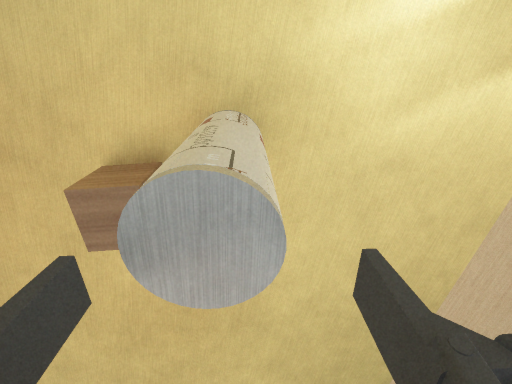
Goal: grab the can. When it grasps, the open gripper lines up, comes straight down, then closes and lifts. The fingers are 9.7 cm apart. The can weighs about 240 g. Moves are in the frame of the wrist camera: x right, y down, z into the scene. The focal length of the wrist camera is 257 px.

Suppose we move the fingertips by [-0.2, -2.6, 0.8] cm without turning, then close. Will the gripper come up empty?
No.

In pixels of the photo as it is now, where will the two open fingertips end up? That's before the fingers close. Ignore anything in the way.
[92, 204] and [344, 199]

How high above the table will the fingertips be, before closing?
11.2 cm

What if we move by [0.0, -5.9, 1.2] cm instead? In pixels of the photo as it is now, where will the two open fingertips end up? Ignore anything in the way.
[103, 120] and [345, 118]

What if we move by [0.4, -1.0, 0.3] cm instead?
[101, 251] and [364, 245]
